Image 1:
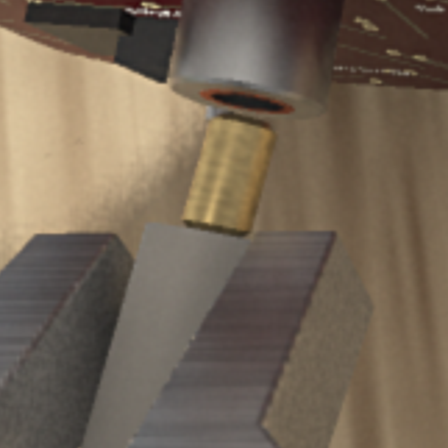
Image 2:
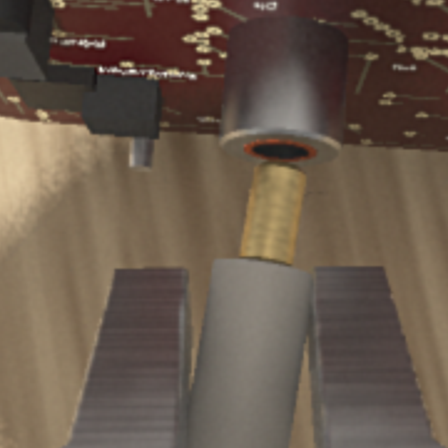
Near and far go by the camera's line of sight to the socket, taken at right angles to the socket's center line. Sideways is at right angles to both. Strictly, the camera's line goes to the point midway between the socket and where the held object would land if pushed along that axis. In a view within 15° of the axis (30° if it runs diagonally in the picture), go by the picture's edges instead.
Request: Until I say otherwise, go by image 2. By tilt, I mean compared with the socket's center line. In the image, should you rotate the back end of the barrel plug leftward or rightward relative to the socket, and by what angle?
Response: Rightward, 5°

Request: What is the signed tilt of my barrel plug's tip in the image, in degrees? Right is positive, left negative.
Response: 5°
